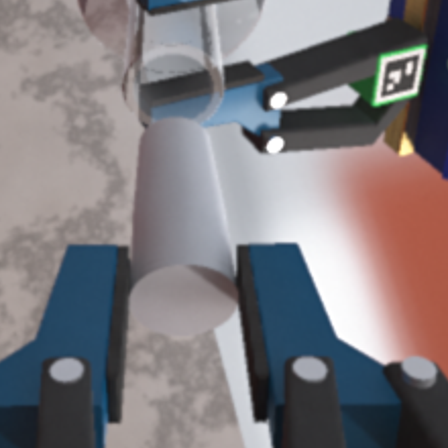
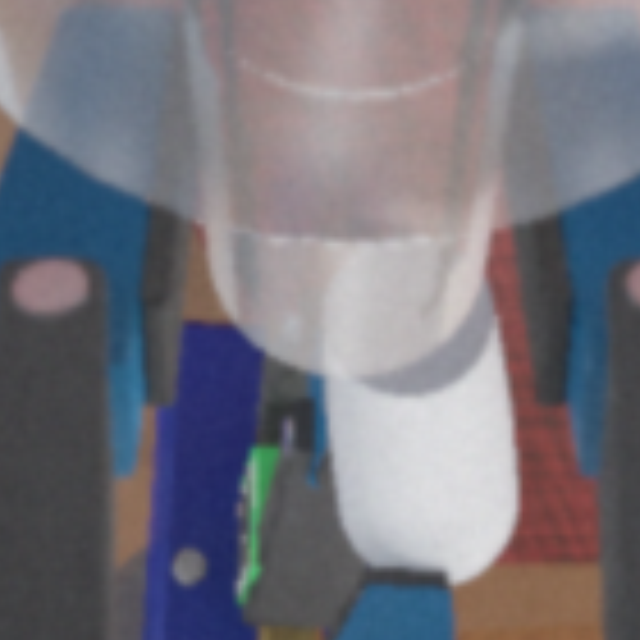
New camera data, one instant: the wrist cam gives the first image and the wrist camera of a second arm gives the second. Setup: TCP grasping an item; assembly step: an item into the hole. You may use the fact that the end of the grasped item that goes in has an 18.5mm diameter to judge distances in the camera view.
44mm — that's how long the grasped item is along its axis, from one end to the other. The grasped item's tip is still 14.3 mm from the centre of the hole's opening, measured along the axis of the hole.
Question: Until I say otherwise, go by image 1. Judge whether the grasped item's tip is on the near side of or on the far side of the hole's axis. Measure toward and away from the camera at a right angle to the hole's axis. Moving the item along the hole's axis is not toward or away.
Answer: Far side
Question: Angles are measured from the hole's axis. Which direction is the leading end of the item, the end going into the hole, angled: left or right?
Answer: left
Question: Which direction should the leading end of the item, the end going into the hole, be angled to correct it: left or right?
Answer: right
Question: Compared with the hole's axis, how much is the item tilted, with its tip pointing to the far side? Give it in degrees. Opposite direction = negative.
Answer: -5
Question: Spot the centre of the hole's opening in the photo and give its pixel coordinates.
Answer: (173, 89)
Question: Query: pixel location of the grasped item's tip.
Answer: (174, 145)
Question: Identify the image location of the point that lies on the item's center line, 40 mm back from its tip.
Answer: (183, 285)
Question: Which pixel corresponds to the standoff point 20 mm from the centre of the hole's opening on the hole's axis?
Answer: (174, 137)
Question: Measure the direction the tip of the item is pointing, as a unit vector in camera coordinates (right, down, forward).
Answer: [-0.03, -0.60, 0.80]
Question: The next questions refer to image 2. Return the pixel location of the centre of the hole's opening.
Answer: (346, 242)
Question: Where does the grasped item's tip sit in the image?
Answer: (408, 314)
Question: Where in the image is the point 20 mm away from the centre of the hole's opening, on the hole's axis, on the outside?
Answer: (344, 338)
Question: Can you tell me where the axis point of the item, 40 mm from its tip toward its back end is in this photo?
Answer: (426, 480)
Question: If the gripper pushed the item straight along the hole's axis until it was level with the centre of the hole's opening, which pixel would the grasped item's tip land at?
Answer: (414, 243)
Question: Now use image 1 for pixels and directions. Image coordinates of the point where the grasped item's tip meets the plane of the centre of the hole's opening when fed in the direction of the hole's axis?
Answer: (173, 110)
